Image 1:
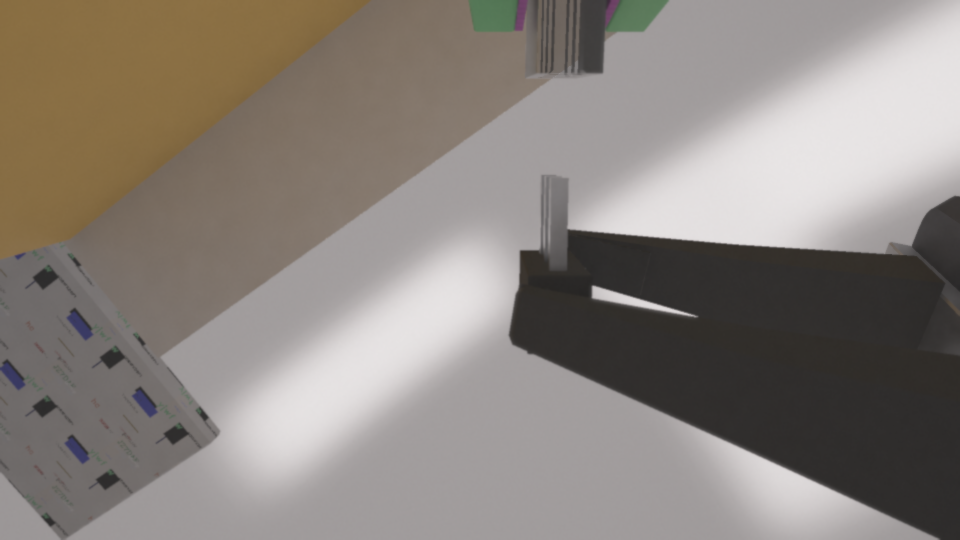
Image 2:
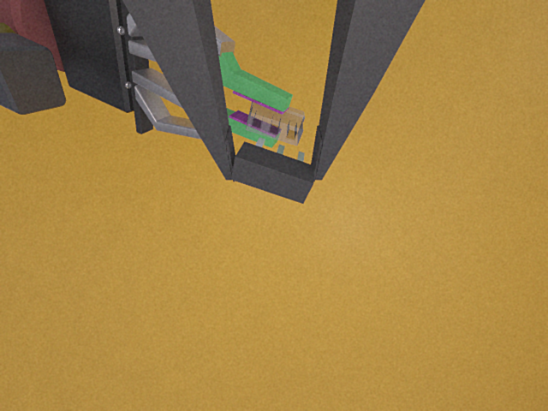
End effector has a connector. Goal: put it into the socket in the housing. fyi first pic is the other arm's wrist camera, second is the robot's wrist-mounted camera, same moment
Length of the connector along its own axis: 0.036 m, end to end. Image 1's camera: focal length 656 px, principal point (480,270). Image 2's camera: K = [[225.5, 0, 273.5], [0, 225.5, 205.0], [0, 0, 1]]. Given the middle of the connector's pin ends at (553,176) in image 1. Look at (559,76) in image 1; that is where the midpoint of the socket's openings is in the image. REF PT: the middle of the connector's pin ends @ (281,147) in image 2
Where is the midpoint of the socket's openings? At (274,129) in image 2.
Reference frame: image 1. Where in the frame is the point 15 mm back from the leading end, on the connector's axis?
(552,242)
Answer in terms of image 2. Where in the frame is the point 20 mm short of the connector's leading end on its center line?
(276,164)
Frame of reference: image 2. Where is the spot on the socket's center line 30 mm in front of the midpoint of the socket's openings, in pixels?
(270,152)
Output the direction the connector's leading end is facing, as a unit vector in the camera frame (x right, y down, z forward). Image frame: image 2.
[0.16, -0.63, 0.76]
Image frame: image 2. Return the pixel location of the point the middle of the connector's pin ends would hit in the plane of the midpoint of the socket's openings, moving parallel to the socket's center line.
(282,132)
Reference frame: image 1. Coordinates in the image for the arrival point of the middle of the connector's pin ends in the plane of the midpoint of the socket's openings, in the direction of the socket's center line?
(556,76)
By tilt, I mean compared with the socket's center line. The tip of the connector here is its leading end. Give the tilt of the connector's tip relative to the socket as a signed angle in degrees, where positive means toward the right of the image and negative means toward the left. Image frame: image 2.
+5°
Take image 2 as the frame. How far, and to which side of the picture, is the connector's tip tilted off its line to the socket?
5° to the right
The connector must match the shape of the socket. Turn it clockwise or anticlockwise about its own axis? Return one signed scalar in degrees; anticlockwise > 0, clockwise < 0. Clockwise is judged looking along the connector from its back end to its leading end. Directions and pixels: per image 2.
0
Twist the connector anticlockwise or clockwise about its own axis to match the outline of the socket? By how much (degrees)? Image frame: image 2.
0°
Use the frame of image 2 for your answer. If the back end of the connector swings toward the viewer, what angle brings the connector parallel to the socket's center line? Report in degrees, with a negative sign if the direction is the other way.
-1
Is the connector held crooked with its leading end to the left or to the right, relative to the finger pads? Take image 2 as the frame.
right
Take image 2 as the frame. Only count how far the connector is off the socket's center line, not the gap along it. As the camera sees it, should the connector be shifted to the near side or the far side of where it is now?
the near side
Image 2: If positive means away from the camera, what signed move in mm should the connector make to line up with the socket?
-1.0 mm
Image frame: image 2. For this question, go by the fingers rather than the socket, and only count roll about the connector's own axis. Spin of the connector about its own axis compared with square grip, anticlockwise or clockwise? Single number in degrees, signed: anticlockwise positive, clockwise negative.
-16
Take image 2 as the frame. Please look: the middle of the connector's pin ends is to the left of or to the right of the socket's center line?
right
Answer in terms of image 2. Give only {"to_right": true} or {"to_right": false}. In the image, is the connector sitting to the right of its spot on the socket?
{"to_right": true}
